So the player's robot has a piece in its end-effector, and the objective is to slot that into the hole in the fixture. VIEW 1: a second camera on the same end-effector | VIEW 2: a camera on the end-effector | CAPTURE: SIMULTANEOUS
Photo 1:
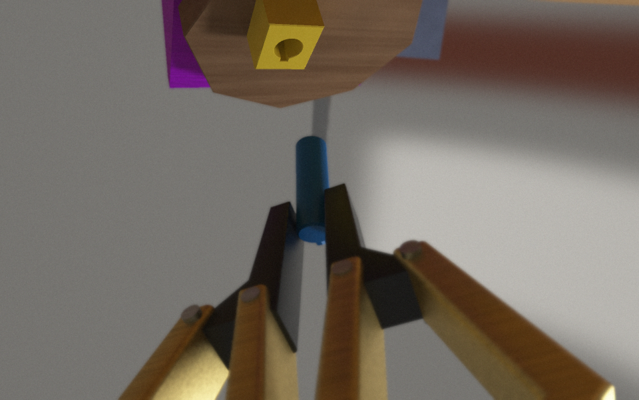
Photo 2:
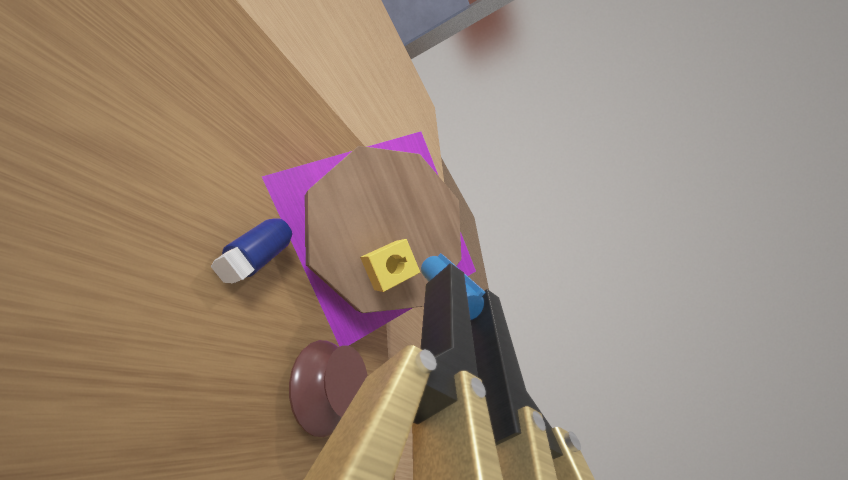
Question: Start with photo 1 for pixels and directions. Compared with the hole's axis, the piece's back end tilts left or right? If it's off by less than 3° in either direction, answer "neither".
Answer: left
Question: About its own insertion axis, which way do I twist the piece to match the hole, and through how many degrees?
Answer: Clockwise, through 34 degrees.
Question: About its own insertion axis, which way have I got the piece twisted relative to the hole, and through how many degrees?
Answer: Counterclockwise, through 34 degrees.
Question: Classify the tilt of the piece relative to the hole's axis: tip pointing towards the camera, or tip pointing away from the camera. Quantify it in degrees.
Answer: away, 21°
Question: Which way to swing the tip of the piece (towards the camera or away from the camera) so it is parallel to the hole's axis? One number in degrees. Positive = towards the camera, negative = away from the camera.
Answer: 21
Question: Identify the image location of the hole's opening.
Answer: [288, 49]
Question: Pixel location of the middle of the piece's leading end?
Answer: [311, 145]
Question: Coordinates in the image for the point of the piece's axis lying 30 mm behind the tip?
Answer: [313, 212]
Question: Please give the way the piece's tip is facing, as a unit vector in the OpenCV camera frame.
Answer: [-0.04, -0.79, 0.61]
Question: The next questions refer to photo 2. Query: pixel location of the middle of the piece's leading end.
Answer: [432, 266]
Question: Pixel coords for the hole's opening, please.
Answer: [395, 264]
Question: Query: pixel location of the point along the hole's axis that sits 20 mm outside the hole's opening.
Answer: [410, 264]
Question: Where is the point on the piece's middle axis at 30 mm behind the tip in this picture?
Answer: [460, 296]
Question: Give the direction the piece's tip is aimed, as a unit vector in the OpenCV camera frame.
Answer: [-0.33, -0.30, 0.90]
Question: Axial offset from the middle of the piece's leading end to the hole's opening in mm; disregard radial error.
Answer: 43 mm
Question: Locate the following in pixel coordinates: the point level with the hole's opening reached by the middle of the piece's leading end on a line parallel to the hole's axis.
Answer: [396, 267]
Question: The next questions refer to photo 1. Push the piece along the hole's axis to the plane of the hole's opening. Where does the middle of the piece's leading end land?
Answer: [284, 49]
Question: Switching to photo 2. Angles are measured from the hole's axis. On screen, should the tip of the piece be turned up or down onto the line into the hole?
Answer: down
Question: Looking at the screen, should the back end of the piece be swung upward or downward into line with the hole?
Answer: upward
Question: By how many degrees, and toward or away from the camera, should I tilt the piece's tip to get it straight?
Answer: 6 degrees, toward the camera.
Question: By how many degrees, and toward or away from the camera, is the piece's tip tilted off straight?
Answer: 6 degrees, away from the camera.
